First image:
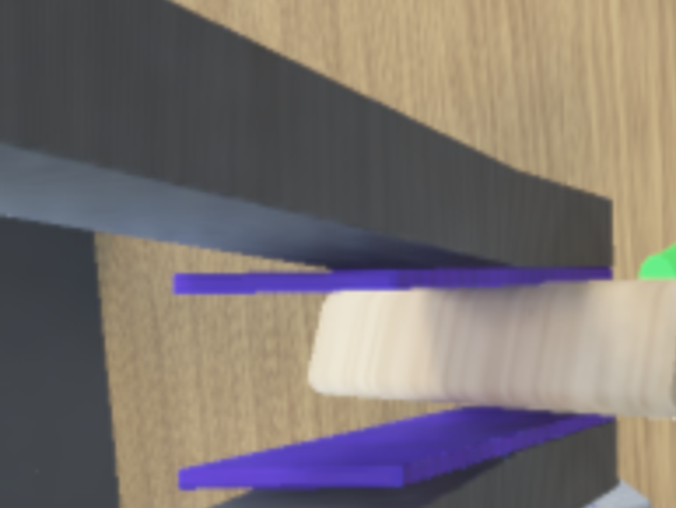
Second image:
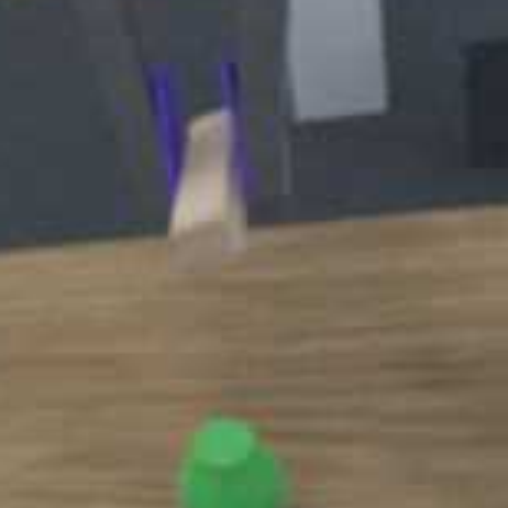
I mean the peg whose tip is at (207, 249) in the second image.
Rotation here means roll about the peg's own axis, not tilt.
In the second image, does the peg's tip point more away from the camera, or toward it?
toward

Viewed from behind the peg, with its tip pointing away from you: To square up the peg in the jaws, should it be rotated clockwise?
no

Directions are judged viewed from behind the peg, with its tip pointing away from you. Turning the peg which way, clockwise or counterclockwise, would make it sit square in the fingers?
counterclockwise

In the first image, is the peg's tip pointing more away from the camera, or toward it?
away
